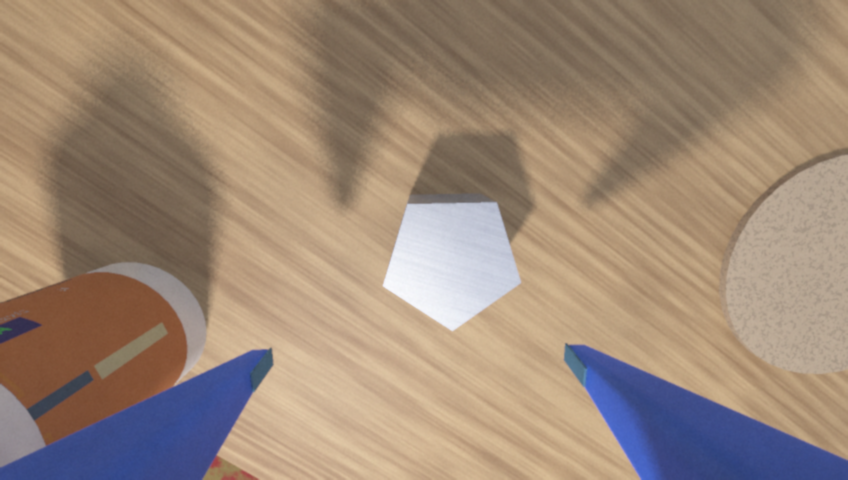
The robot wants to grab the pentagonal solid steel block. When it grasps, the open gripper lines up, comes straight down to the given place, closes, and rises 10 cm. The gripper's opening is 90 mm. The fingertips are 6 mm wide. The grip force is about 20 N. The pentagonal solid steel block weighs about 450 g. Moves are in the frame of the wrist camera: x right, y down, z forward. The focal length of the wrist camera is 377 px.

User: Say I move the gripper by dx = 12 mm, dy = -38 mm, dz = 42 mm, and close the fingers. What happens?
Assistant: It's held firmly, and lifts cleanly.

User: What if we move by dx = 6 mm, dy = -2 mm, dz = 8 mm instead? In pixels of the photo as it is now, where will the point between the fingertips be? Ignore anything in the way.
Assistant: [438, 340]

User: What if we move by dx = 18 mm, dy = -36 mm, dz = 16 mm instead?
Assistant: [471, 238]

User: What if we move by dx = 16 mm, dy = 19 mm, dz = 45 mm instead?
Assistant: [458, 365]
